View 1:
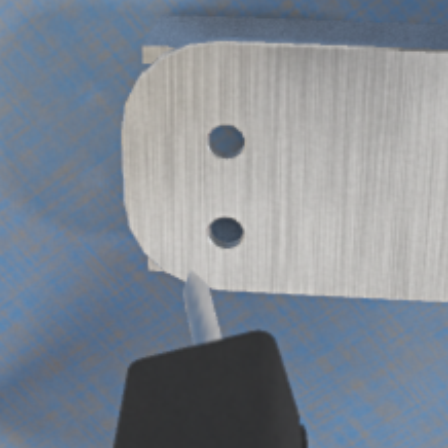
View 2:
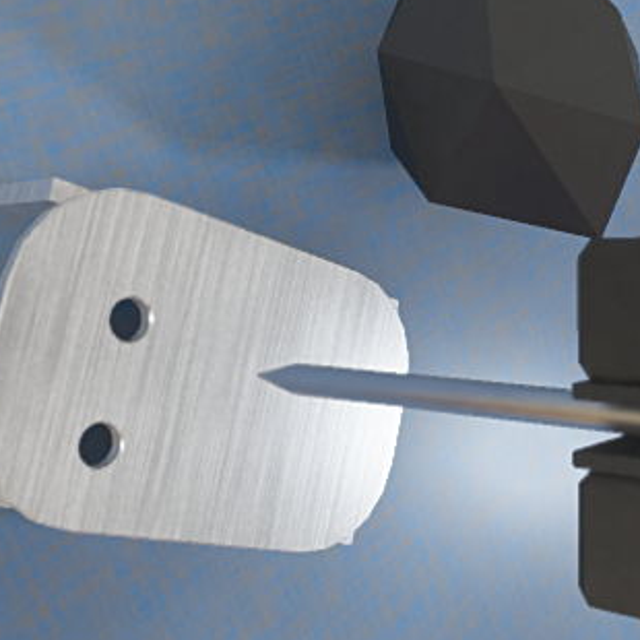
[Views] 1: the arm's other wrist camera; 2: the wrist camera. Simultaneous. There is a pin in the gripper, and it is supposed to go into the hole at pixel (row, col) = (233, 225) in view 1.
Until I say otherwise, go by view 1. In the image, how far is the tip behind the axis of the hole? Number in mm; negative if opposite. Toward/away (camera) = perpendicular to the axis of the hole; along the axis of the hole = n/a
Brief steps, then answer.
View 1: tip at [191, 271], hole at [225, 233]
View 2: tip at [258, 374], hole at [101, 445]
Let g be the gap along the axis, d the offset away from view 1's camera, and s the offset to the right in view 1
s ≈ -3.7 mm
In view 1 it looks 5.9 mm out along the axis: 0.5 g + 0.87 d + 0.02 s = 5.9
In view 2 it looks -11.4 mm across the axis (down is positive): 0.99 d + 0.13 s = -11.4
Solving: g = 31.1 mm, d = -11.0 mm
Final answer: -11.0
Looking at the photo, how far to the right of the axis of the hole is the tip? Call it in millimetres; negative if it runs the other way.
-3.7
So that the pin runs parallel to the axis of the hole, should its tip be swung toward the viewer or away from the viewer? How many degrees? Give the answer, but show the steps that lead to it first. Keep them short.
Tip at [191, 271]
10 mm back along its center line: [200, 310]
If it were straight, that would be at [180, 313]
The difference has a component of 5.9 px toward the viewer
At about 6.76 px/mm, that's 5.9 / 6.76 = 0.9 mm
Its rear end leans asin(0.9 / 10) = 5° that way, so its tip points away from the viewer
Final answer: Toward, 5°
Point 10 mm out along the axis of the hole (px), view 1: [219, 264]
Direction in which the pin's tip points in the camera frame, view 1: [-0.18, -0.31, 0.94]
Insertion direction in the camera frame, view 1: [0.07, -0.34, 0.94]
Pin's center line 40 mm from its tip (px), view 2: [616, 413]
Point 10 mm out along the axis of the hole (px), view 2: [141, 456]
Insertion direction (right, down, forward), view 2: [-0.70, -0.02, 0.71]
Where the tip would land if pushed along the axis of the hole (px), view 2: [112, 356]
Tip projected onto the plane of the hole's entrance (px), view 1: [217, 171]
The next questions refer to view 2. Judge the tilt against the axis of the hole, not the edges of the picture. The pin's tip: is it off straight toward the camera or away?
Toward, by 14°.
